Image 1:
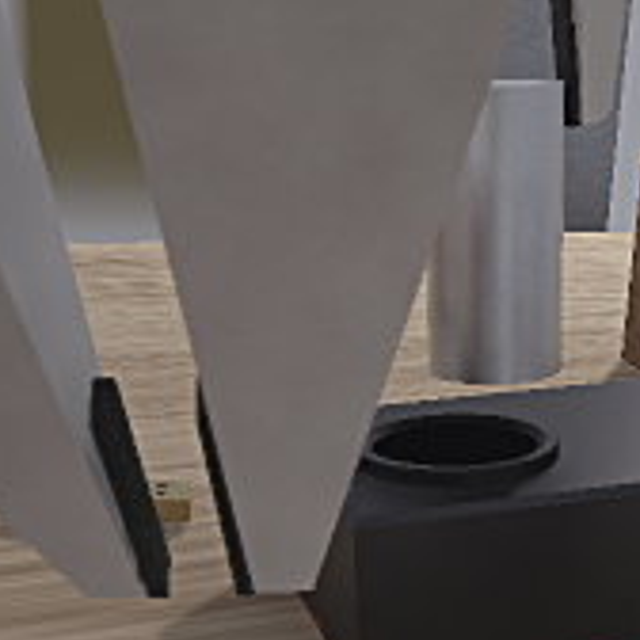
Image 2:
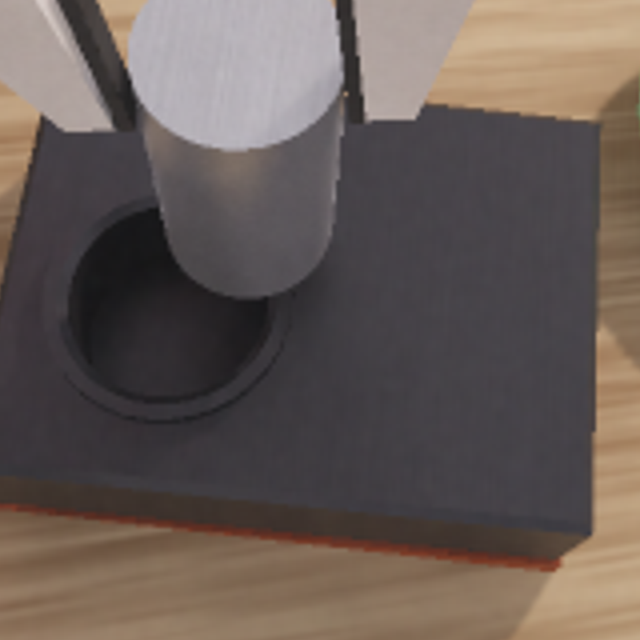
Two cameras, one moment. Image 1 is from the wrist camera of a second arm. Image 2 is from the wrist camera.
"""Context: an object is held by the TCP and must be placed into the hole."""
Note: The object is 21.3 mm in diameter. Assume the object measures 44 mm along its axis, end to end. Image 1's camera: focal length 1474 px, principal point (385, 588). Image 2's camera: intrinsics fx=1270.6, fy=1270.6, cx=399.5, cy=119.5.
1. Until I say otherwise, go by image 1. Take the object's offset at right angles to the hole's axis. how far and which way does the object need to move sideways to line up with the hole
6.4 mm left
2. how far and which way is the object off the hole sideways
6.4 mm right
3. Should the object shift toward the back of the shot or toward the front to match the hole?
Toward the front
